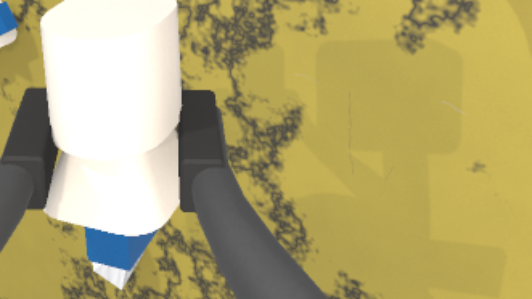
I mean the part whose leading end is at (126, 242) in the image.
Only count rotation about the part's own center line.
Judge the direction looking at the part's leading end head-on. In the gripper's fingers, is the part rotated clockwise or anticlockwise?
Anticlockwise

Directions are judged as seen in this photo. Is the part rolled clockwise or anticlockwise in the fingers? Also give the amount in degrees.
23 degrees clockwise

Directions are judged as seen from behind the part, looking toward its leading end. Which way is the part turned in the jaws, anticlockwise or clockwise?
Clockwise
